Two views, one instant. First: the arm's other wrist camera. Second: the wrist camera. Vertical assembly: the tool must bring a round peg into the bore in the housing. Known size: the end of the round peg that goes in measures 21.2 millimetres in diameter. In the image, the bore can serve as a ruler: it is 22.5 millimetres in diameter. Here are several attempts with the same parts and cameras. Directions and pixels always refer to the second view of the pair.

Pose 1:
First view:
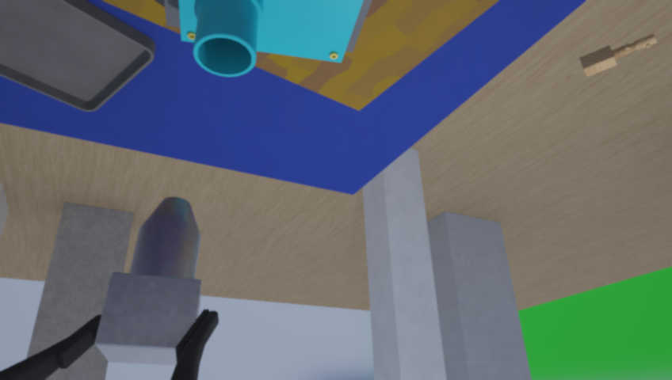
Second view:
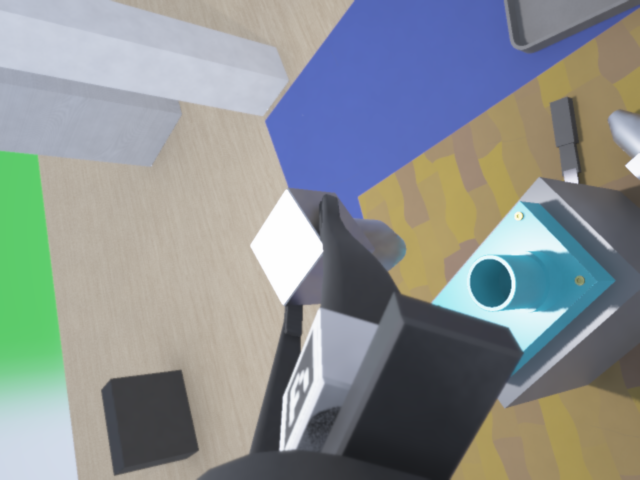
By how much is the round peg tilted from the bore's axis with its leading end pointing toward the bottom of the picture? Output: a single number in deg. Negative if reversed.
0
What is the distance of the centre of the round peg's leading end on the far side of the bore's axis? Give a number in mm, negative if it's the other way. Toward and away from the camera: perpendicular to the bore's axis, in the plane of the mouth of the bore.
-3.8
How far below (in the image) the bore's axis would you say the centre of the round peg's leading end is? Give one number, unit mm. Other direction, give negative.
-14.4
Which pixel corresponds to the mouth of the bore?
(490, 283)

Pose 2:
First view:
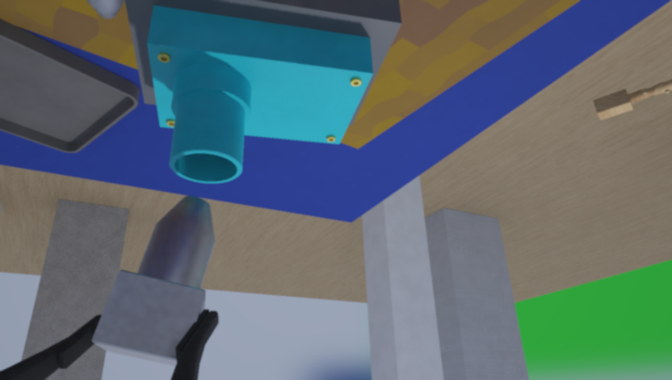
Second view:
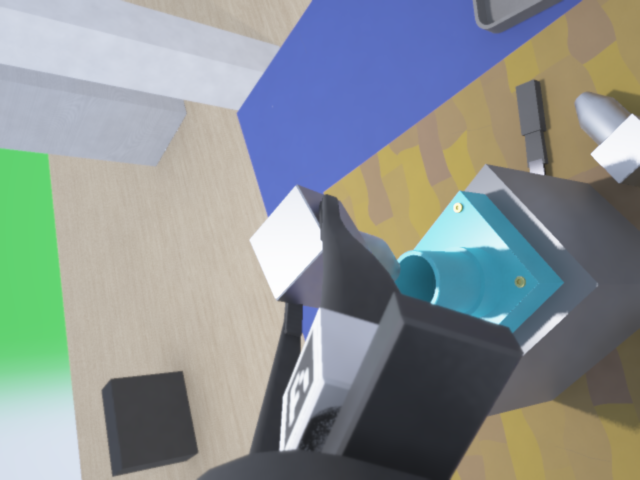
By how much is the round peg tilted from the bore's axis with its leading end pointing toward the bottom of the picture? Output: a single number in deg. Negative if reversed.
9
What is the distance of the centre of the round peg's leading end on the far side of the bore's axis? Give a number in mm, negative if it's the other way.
1.3
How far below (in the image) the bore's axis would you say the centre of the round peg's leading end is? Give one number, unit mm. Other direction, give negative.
-5.0
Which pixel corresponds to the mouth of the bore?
(413, 283)

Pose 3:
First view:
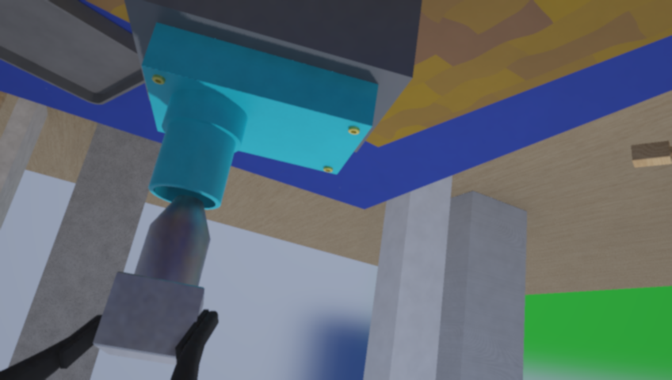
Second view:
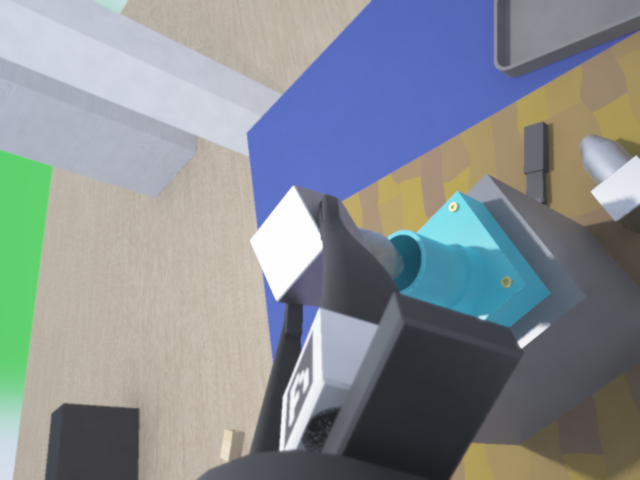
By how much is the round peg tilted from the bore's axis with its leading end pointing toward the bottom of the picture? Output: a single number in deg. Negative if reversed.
-4
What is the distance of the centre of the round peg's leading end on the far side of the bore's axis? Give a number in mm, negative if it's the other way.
1.3
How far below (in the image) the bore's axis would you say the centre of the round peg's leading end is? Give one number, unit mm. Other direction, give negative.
1.5
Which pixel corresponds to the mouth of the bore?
(398, 262)

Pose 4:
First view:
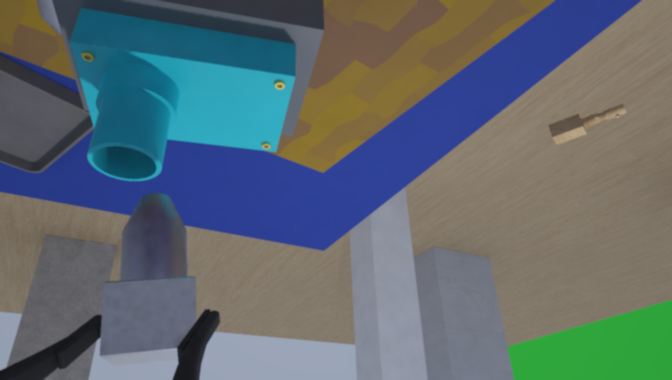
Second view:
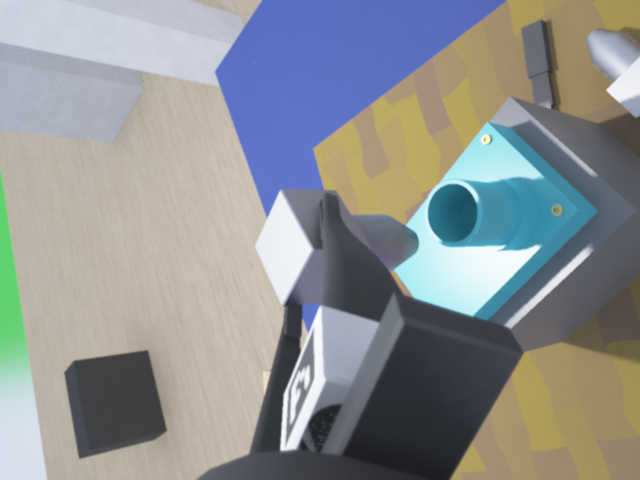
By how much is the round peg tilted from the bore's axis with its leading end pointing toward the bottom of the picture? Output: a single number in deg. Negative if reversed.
-2
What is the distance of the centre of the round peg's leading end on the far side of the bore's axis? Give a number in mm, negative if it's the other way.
7.5
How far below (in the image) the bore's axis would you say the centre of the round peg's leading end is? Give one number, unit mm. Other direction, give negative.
11.3
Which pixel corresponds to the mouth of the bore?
(451, 213)
